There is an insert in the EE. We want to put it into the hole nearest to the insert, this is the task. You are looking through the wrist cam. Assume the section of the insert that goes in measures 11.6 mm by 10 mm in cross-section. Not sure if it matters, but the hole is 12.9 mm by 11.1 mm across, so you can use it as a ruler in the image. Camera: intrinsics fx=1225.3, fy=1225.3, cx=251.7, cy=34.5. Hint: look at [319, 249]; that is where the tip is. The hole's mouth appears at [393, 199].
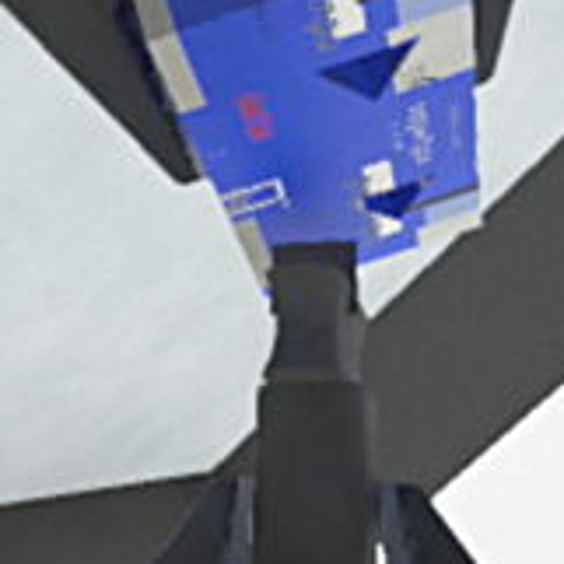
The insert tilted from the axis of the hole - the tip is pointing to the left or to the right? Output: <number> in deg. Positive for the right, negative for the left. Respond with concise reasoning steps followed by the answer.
Tip at [319, 249]
30 mm back along its center line: [316, 485]
If it were straight, that would be at [395, 470]
The difference has a component of 79.4 px to the left
At about 8.28 px/mm, that's 79.4 / 8.28 = 9.6 mm
Its back end leans asin(9.6 / 30) = 19° that way, so its tip points to the right
Final answer: 19
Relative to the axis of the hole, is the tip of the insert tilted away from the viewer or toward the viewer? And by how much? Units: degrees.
1 degree toward
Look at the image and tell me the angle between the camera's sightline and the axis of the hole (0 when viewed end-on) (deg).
66
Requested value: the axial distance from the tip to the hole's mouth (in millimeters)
3.8
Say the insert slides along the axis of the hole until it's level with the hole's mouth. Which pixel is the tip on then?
[311, 224]
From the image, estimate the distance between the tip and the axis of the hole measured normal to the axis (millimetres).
11.8
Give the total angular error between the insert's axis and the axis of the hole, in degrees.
19
